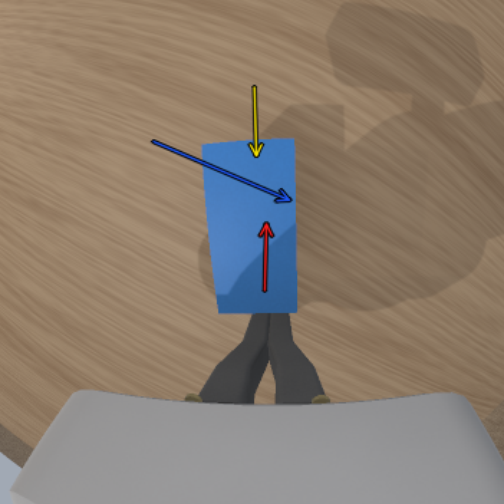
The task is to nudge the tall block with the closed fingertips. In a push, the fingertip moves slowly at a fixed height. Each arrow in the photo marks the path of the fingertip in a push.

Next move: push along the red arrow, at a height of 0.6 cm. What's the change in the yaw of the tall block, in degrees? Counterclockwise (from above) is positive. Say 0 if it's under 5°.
0
